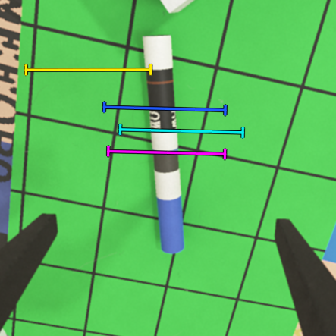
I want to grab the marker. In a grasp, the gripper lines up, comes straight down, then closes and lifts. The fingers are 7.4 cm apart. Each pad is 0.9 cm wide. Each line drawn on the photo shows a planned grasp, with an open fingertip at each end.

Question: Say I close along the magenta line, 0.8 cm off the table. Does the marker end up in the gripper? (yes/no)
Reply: yes
